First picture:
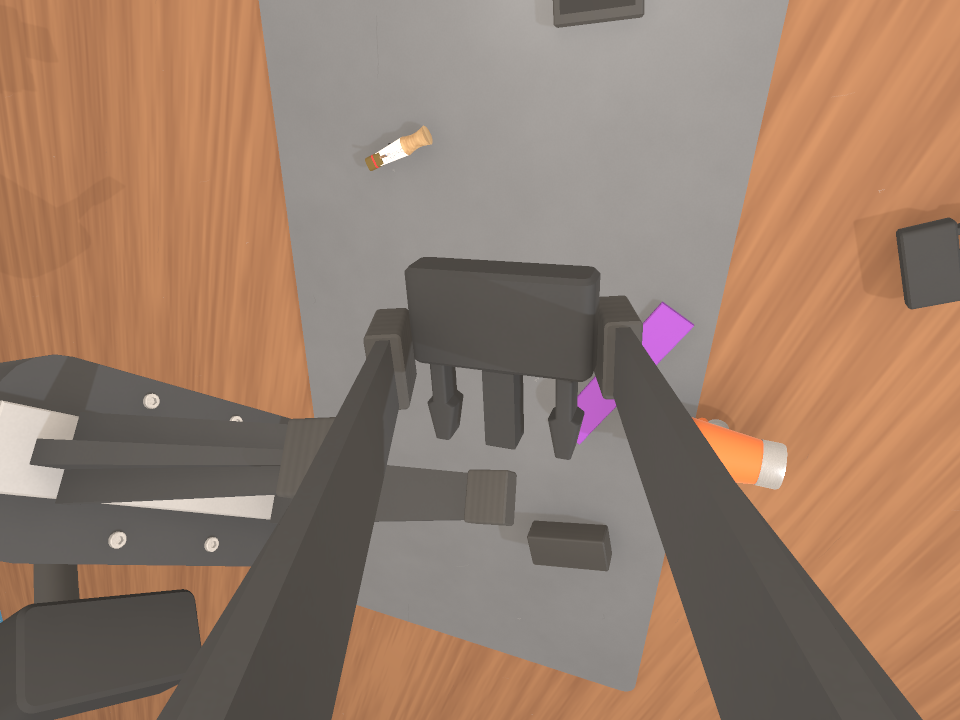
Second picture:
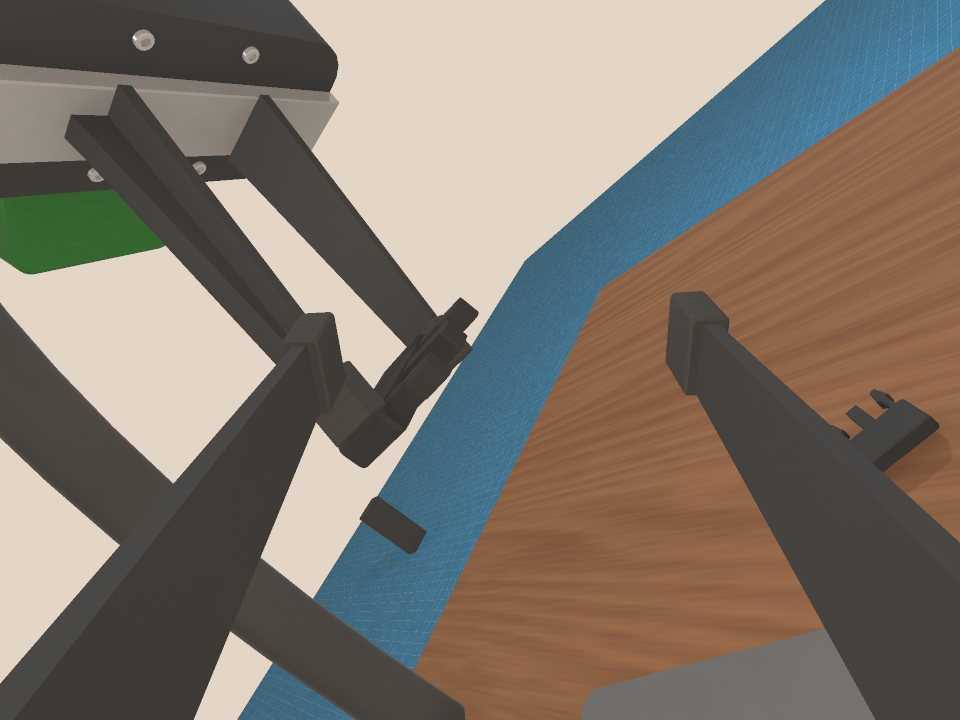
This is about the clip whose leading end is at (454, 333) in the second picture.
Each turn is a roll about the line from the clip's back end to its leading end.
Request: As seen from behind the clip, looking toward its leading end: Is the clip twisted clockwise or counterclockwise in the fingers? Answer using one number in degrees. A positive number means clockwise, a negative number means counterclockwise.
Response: 19.1

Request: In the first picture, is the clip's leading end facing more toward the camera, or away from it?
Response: away
